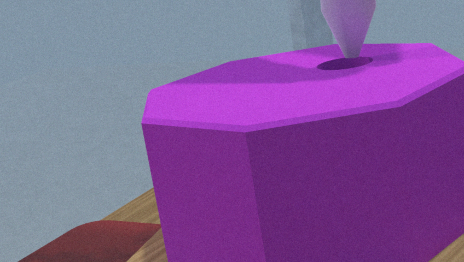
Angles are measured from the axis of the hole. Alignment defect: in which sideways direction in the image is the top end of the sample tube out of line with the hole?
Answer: Right

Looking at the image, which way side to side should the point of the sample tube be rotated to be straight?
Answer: Right

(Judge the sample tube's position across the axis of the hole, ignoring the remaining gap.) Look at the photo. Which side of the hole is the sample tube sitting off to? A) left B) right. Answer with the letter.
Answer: B

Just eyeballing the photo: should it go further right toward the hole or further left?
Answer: It should go further left.

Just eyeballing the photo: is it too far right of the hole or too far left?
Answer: It's too far right.
